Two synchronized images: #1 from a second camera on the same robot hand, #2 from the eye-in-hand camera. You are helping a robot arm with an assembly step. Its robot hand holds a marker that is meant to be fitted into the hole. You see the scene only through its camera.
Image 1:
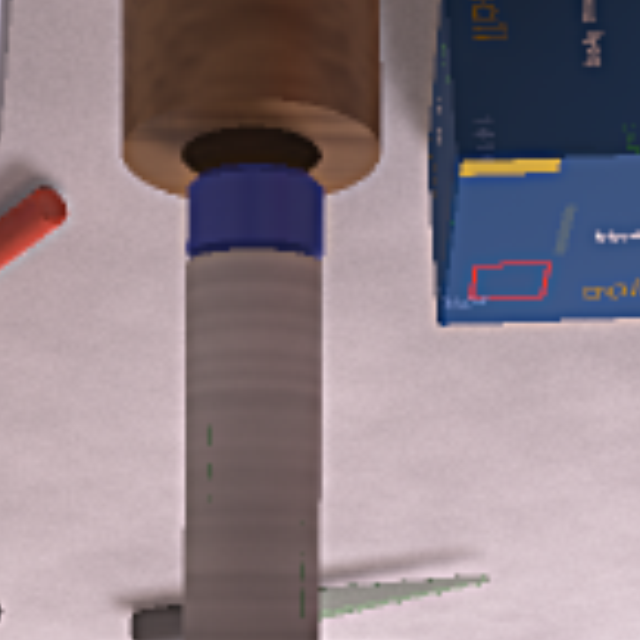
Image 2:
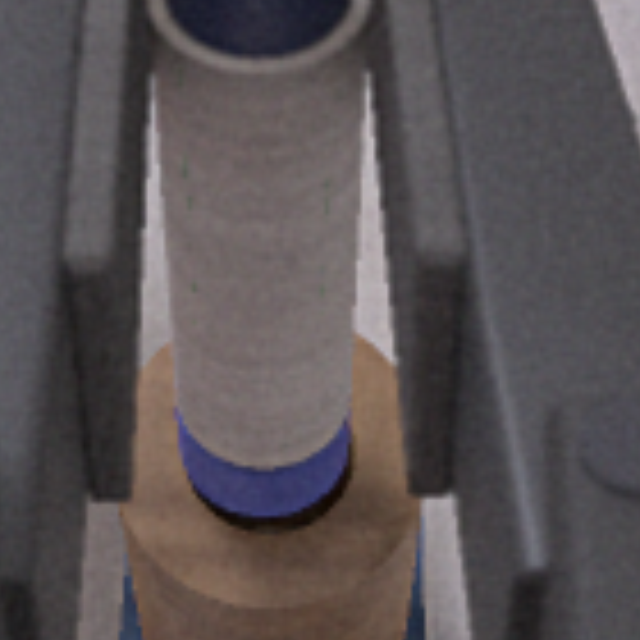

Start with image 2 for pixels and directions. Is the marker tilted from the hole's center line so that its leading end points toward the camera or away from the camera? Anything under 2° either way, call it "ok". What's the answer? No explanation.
Toward
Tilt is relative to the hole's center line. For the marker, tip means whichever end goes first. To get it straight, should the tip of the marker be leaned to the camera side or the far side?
Lean it 6.8° to the far side.
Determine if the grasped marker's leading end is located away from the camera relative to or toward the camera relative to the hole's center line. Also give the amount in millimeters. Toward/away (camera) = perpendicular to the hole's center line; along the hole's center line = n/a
Toward, 0.7 mm
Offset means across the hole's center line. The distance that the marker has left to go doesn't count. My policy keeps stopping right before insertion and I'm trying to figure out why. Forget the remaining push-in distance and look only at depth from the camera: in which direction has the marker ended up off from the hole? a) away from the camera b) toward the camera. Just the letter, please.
b
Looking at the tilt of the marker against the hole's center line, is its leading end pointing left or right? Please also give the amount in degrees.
Left, 0.5°
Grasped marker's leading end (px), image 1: [255, 180]
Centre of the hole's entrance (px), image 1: [251, 156]
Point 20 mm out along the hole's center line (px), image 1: [251, 340]
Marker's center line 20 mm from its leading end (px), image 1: [253, 371]
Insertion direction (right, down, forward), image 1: [0.00, -0.99, 0.10]
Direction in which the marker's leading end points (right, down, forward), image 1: [0.01, -1.00, -0.02]
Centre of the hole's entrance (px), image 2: [269, 450]
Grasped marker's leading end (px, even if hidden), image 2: [263, 444]
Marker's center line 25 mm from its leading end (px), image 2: [261, 274]
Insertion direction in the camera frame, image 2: [0.03, 0.60, 0.80]
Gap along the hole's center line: 3.0 mm
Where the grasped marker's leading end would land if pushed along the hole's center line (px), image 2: [264, 458]
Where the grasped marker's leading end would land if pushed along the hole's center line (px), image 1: [255, 153]
